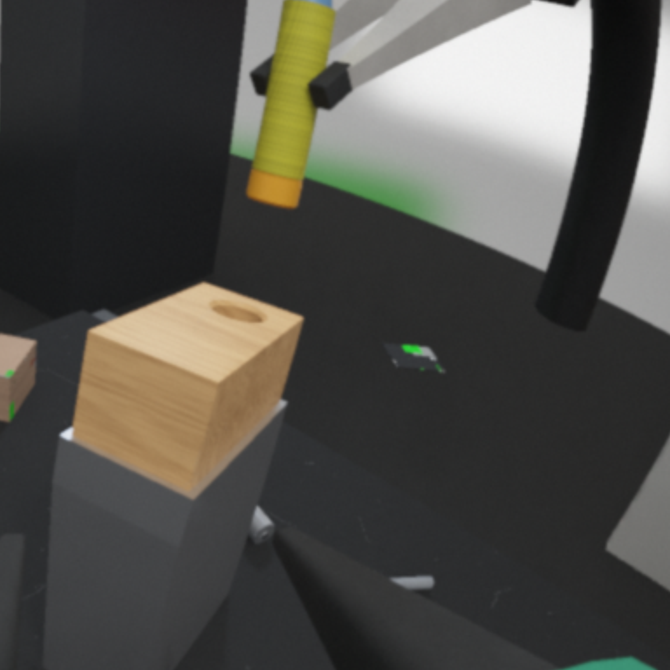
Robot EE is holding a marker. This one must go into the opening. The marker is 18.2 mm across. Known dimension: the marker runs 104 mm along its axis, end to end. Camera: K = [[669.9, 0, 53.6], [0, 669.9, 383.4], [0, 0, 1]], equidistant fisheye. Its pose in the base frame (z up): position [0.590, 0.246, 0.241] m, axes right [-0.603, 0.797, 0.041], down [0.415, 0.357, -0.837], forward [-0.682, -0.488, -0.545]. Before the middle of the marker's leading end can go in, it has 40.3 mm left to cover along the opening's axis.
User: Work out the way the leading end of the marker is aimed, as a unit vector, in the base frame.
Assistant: [0.16, 0.00, -0.99]
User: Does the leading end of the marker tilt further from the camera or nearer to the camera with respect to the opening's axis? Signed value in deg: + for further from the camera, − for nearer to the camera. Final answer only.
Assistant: -1
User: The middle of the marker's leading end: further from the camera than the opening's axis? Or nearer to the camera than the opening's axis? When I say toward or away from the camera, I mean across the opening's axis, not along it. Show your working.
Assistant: Leading end at (271, 202), opening at (238, 310)
Gap along the axis ≈ 40.3 mm
Pushed straight in, it lands at (246, 310)
Its miss has a component of 2.9 px further from the camera
Scale that way ≈ 0.81 px/mm
Offset = 2.9 / 0.81 = 3.6 mm
Final answer: further
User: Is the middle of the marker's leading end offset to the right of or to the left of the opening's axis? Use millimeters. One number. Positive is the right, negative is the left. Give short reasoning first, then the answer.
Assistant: Leading end at (271, 202), opening at (238, 310)
Gap along the axis ≈ 40.3 mm
Pushed straight in, it lands at (246, 310)
Its miss has a component of 7.9 px to the right
Scale that way ≈ 2.76 px/mm
Offset = 7.9 / 2.76 = 2.9 mm
Final answer: 2.9
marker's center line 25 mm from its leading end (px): (286, 132)
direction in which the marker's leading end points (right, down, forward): [-0.14, 0.89, 0.43]
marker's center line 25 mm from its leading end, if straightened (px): (285, 131)
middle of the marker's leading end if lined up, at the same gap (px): (262, 201)
